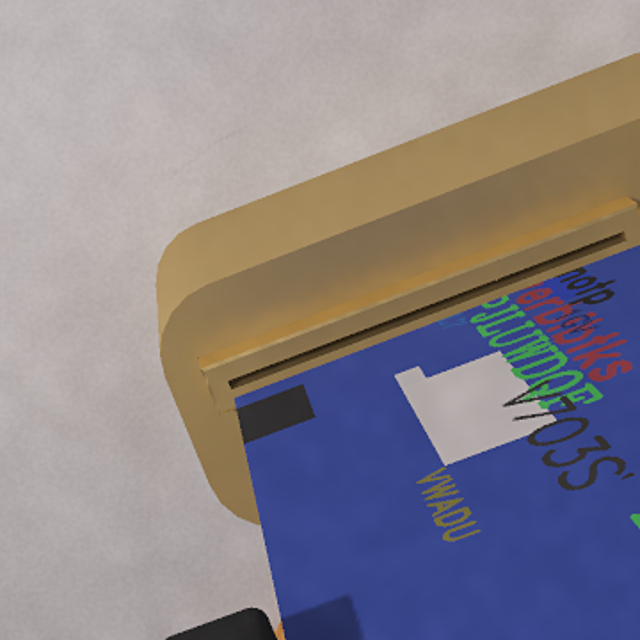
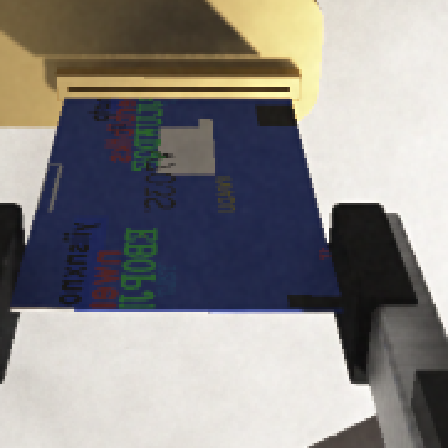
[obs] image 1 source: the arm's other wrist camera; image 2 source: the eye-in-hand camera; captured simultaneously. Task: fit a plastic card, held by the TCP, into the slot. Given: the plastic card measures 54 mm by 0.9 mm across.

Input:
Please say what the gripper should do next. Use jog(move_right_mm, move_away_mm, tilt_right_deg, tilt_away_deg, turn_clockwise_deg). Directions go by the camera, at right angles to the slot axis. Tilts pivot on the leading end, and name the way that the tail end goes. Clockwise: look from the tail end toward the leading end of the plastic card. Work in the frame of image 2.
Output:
jog(0.1, 0.0, 0, 0, 0)
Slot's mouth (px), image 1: (425, 311)
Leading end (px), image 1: (436, 324)
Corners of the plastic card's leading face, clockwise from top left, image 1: (244, 393), (630, 247), (632, 254), (246, 399)
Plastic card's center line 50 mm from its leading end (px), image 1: (552, 484)
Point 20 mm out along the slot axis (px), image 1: (459, 359)
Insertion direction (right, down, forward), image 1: [0.00, -0.21, 0.98]
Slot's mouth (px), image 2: (178, 88)
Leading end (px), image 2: (177, 99)
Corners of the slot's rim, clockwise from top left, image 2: (71, 86), (285, 86), (285, 91), (71, 91)
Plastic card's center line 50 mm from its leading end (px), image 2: (177, 201)
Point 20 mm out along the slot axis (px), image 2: (178, 123)
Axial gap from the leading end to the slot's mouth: 6.2 mm
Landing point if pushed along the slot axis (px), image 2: (177, 89)
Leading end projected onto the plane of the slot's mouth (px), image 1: (426, 310)
